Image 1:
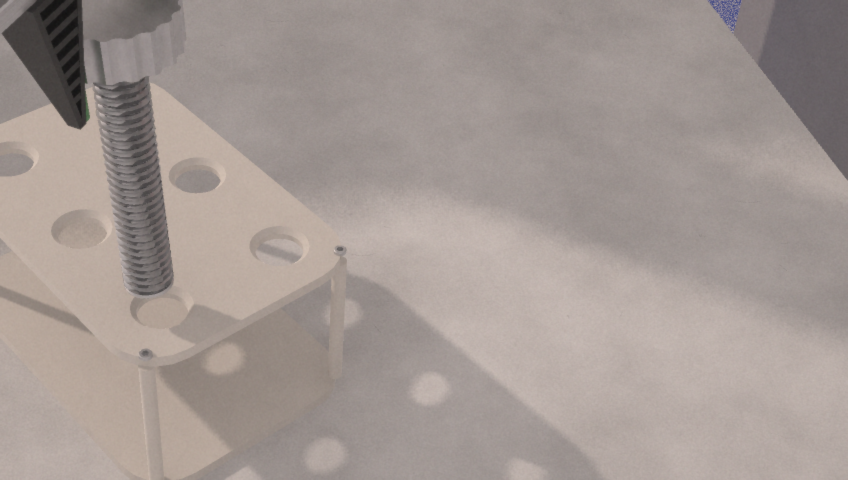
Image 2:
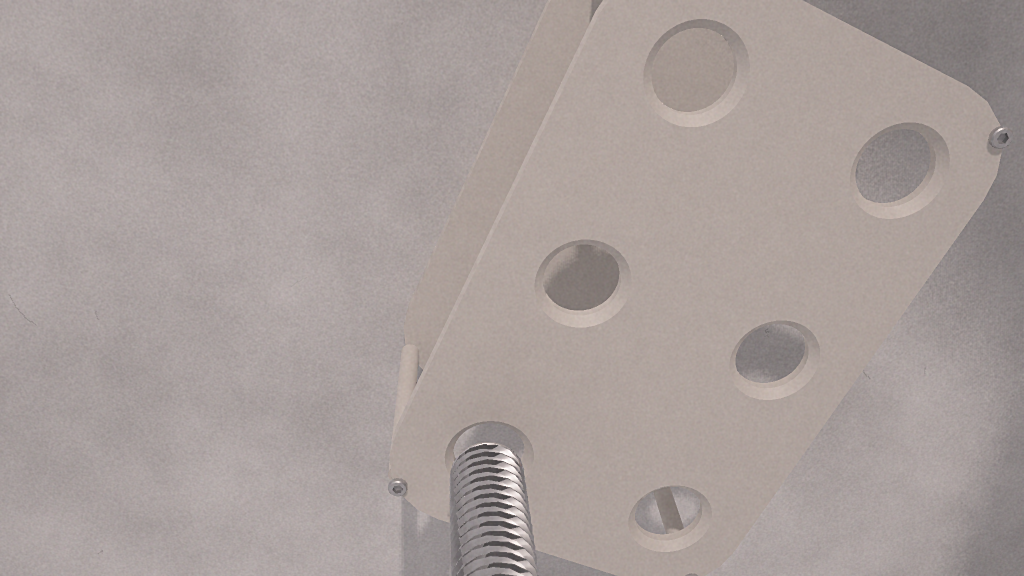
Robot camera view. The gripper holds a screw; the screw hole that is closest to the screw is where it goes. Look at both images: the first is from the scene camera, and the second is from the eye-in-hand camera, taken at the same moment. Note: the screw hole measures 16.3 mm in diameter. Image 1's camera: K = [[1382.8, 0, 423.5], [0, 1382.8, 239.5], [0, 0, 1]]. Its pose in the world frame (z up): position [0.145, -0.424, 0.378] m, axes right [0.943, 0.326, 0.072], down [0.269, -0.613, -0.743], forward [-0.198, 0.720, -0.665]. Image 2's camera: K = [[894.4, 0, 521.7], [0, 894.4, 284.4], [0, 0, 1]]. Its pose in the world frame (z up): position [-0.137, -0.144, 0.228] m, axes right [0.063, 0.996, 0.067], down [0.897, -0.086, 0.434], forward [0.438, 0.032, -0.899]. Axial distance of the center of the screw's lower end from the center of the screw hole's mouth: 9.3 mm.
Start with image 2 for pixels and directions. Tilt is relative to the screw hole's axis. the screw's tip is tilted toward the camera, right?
no
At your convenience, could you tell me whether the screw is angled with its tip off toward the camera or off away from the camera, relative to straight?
Away
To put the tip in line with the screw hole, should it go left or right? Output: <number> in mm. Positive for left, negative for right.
-0.8
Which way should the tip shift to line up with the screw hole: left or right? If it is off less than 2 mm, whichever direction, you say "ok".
ok
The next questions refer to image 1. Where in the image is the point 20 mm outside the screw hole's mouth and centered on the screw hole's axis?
[158, 260]
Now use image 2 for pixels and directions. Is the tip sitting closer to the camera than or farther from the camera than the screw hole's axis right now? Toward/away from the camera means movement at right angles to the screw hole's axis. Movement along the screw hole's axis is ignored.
Closer
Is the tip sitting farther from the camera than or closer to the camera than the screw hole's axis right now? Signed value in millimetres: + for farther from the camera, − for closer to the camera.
-3.5
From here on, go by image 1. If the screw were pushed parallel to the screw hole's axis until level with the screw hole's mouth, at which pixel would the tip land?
[151, 304]
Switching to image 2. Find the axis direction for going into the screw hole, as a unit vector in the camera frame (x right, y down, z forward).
[-0.07, -0.43, 0.90]
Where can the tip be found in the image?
[486, 471]
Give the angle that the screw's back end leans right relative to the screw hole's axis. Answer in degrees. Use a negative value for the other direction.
1
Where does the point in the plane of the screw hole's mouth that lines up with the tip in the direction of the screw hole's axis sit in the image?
[485, 445]
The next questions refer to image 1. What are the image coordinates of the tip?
[149, 283]
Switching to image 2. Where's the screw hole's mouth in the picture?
[489, 458]
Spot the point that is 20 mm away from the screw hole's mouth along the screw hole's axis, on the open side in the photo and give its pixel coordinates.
[492, 517]
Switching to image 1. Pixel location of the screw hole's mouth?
[162, 306]
